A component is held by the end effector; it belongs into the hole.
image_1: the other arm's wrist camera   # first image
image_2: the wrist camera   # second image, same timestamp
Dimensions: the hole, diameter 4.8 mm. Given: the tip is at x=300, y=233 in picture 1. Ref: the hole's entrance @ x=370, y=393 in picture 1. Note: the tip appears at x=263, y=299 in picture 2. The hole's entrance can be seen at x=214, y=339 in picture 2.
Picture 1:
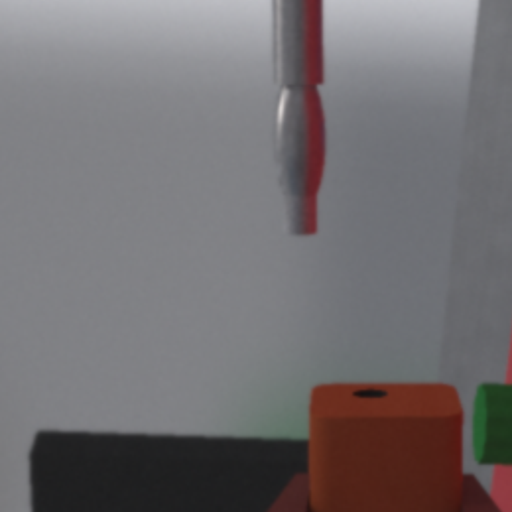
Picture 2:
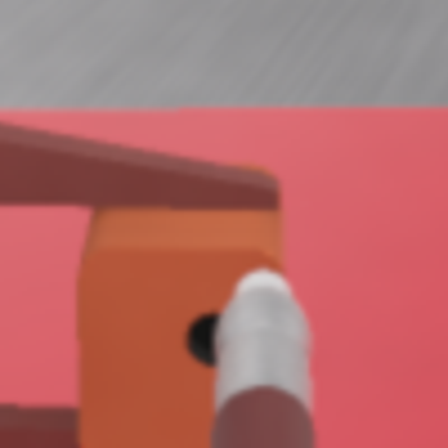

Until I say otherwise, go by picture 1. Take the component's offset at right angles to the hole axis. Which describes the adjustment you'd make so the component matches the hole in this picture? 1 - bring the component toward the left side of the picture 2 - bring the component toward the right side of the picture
2

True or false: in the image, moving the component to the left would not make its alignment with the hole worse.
False

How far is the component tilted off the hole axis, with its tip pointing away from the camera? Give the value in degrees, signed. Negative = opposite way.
0

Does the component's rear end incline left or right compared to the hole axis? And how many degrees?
0 degrees

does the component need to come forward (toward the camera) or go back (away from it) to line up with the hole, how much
forward, 4.2 mm

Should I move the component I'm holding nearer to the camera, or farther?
I should move it nearer.

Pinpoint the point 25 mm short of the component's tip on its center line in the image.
x=298, y=41

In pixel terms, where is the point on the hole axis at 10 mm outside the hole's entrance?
x=370, y=321

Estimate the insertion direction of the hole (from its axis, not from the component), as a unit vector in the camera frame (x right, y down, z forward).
[0.00, 0.97, 0.25]

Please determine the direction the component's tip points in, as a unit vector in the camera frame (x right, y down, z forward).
[0.00, 0.97, 0.25]

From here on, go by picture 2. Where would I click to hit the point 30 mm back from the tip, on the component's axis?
x=263, y=414

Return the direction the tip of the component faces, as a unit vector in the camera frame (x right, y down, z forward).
[-0.02, -0.25, 0.97]

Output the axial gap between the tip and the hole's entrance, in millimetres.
21.4 mm

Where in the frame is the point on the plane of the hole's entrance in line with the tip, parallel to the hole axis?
x=263, y=232

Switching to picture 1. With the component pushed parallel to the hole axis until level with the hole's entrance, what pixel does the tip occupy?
x=302, y=386

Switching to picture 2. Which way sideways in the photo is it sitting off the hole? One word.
right

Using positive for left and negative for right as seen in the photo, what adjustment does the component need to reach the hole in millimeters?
+4.2 mm

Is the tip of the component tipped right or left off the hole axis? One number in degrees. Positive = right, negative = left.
0
